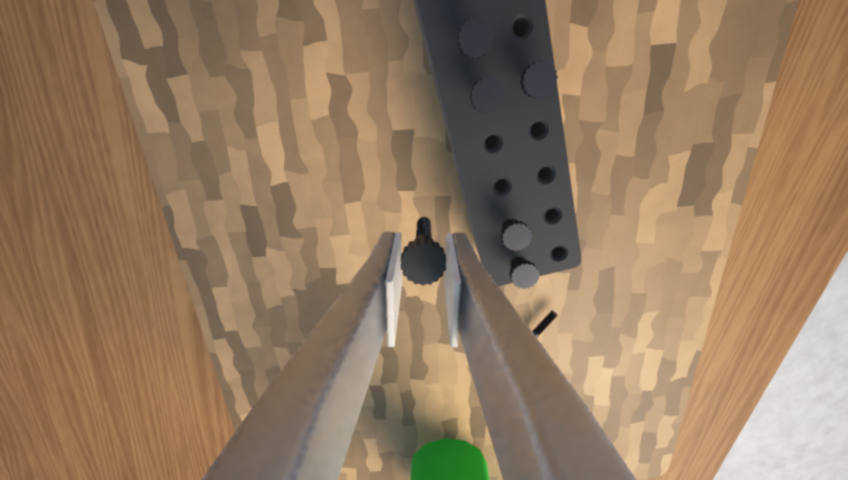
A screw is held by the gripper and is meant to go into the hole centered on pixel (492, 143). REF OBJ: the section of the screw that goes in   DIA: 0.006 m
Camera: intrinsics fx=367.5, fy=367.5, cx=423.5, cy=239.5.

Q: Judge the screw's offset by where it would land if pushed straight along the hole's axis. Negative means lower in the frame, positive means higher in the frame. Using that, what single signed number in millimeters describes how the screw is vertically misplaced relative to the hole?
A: -26.5 mm
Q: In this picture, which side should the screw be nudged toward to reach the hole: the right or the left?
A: It should be nudged toward the right.
